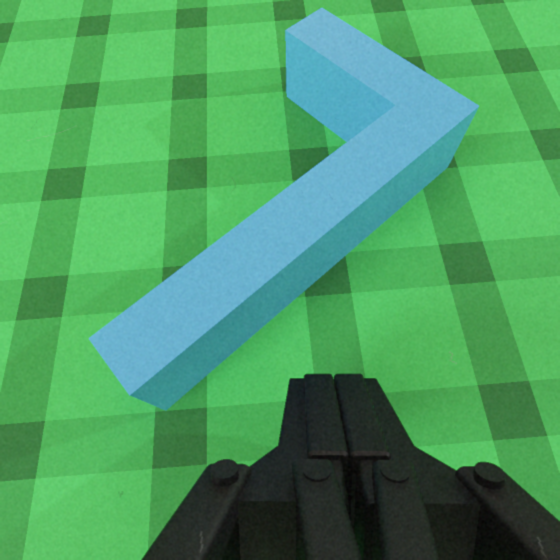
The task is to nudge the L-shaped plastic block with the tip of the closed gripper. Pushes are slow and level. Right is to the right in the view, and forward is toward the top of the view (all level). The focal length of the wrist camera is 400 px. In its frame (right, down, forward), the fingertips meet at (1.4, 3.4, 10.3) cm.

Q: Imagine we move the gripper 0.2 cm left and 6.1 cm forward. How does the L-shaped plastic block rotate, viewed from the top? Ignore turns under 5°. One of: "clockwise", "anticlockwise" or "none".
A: clockwise

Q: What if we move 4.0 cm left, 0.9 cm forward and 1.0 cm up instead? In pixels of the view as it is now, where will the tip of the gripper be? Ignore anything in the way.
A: (171, 367)
